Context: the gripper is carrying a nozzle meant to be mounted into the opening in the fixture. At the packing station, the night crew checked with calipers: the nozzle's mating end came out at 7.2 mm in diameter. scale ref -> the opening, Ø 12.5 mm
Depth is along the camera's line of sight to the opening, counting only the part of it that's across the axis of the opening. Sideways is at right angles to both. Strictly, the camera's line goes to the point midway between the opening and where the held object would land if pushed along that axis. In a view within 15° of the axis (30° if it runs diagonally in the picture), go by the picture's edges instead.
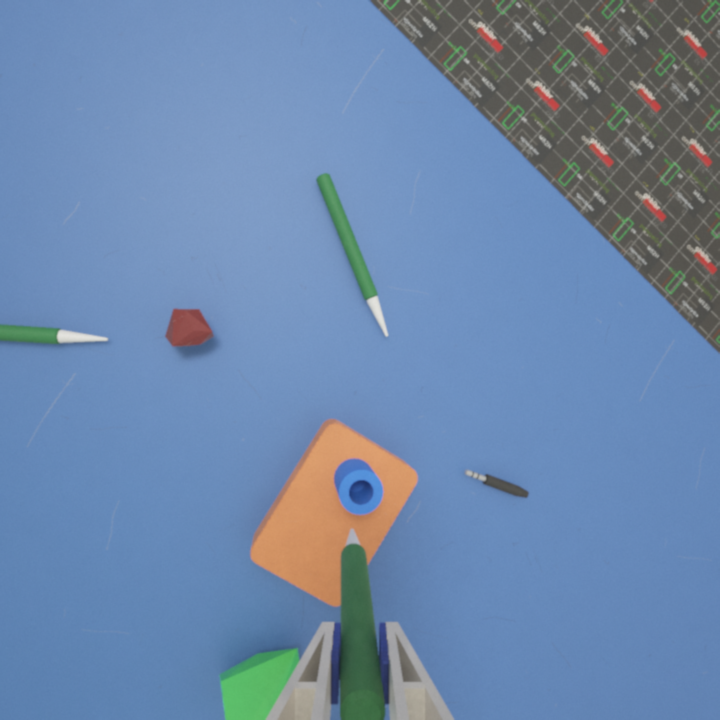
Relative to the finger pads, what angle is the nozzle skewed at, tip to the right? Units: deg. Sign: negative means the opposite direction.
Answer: -2
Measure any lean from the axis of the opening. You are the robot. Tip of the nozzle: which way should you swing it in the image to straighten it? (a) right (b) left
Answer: b
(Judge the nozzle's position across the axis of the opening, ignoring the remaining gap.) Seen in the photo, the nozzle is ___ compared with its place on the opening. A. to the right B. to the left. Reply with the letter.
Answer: B
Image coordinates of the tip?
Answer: [352, 530]
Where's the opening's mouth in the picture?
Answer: [361, 492]
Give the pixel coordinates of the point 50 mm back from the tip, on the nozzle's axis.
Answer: [355, 589]
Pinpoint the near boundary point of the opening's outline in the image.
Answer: [356, 481]
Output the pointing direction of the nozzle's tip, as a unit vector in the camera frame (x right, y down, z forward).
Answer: [-0.04, -0.01, 1.00]
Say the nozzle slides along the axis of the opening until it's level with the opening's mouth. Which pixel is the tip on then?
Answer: [339, 495]
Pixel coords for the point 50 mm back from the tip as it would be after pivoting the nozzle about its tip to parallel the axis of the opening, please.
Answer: [372, 588]
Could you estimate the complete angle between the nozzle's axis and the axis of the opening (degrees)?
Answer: 6°
